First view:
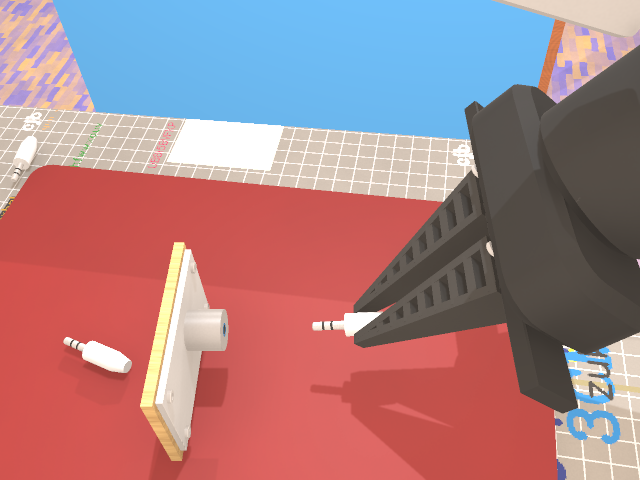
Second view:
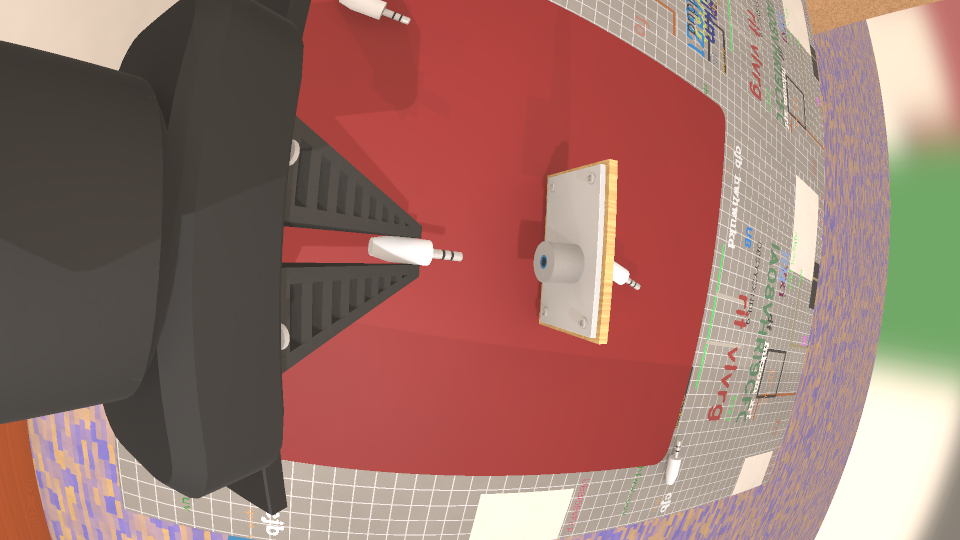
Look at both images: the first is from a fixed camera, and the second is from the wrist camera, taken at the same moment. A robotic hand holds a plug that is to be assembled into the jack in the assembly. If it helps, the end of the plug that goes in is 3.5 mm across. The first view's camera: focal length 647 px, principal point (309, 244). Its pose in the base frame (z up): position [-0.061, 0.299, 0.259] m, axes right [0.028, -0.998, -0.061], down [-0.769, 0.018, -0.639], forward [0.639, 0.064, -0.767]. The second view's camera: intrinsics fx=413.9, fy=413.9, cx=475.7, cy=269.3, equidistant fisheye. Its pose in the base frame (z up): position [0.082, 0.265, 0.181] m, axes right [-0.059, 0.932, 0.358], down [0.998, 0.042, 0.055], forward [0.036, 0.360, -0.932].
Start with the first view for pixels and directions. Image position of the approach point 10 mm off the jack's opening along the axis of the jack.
(248, 329)
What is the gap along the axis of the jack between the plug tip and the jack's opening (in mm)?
37.1
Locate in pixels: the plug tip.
(312, 326)
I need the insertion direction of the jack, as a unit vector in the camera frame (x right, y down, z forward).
[-1.00, 0.02, 0.06]
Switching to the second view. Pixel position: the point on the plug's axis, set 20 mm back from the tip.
(412, 251)
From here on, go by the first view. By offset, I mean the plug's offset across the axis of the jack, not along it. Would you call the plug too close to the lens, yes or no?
Yes
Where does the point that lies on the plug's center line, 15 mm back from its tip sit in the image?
(348, 324)
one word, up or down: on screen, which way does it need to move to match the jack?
down
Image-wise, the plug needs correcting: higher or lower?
Lower
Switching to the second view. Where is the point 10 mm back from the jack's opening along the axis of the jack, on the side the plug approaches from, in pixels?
(522, 260)
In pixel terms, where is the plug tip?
(461, 256)
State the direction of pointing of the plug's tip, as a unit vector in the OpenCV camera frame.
[0.86, 0.09, 0.50]
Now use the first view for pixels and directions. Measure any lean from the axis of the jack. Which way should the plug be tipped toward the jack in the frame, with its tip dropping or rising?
rising
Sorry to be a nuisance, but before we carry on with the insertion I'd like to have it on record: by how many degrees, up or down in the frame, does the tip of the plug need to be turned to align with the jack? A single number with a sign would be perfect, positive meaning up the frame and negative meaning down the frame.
+2°
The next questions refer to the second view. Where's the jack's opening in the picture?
(543, 261)
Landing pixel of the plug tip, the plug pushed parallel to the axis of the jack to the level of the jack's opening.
(546, 261)
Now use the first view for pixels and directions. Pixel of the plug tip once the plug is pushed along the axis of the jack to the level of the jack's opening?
(223, 327)
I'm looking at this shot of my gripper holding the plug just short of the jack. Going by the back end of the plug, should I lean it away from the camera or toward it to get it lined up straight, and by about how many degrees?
Away from the camera, 9°
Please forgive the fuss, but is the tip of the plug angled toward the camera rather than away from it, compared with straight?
No
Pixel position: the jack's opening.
(224, 329)
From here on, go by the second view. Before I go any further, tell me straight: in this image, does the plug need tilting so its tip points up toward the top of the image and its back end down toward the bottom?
Yes
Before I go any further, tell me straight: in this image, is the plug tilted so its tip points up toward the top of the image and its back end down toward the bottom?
No
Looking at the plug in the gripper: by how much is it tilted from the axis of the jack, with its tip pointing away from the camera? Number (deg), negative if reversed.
9
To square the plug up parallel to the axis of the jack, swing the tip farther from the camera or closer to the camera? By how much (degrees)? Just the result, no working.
9 deg closer
